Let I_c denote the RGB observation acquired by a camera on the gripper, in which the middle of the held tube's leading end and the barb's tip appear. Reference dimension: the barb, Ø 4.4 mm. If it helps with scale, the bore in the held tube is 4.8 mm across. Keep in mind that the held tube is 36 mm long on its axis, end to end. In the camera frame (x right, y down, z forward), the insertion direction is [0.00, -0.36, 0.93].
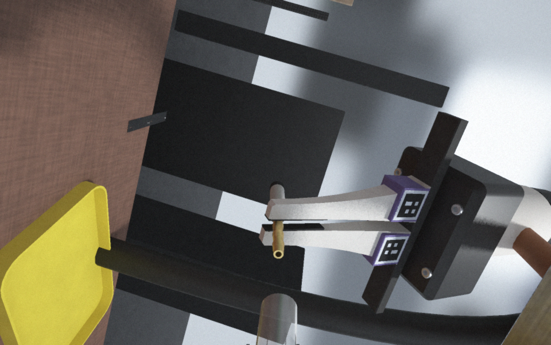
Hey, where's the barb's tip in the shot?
[278, 254]
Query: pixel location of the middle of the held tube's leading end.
[279, 307]
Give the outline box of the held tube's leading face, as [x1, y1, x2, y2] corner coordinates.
[261, 292, 297, 321]
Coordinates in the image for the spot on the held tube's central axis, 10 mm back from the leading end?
[277, 335]
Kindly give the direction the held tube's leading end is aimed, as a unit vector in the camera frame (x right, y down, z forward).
[0.06, -0.37, 0.93]
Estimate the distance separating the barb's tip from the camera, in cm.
12.6 cm
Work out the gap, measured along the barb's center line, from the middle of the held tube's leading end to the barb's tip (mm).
23 mm
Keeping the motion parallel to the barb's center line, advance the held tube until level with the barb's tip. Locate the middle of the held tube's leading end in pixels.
[278, 258]
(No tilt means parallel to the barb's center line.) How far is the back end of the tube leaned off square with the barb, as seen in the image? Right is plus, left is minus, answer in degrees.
-3.8°
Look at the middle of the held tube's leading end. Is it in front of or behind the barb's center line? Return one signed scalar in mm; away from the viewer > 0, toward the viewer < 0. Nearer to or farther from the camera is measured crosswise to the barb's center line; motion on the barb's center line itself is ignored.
2
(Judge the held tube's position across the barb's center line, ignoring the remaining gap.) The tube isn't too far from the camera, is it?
Yes, it is.
